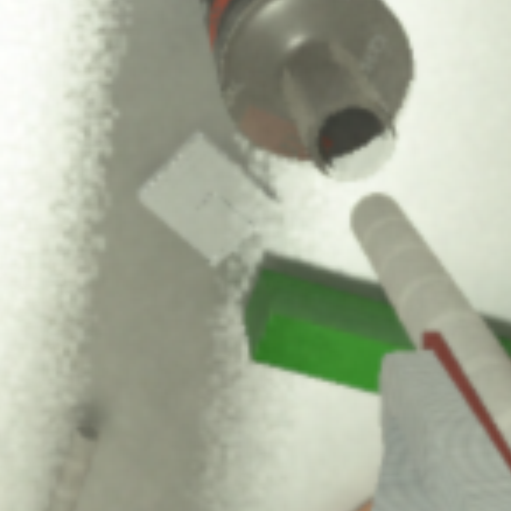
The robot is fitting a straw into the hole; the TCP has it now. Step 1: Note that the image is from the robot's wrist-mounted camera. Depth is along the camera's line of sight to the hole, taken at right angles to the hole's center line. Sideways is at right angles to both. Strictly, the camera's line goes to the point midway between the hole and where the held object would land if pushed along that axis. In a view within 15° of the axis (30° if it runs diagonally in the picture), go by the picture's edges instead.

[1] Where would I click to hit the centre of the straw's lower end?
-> (375, 218)
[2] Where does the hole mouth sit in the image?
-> (352, 140)
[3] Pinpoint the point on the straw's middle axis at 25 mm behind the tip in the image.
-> (413, 277)
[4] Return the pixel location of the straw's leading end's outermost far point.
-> (386, 241)
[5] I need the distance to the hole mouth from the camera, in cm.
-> 18.4 cm
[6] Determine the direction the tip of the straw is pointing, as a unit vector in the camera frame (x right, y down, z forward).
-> [-0.03, -0.31, 0.95]
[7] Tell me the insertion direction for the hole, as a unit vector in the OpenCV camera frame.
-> [-0.04, -0.43, 0.90]
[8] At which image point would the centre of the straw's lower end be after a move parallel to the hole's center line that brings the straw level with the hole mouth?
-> (352, 169)
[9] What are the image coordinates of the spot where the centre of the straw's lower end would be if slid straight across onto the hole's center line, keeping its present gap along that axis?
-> (375, 187)
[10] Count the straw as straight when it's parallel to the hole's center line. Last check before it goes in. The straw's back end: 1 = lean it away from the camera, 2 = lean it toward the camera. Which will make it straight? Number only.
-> 1
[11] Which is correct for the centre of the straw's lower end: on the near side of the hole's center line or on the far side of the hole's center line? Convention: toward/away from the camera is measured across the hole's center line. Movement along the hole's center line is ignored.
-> Far side
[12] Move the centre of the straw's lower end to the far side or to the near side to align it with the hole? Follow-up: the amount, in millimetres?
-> 4.4 mm to the near side
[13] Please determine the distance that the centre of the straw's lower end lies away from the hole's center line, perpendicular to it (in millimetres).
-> 4.8
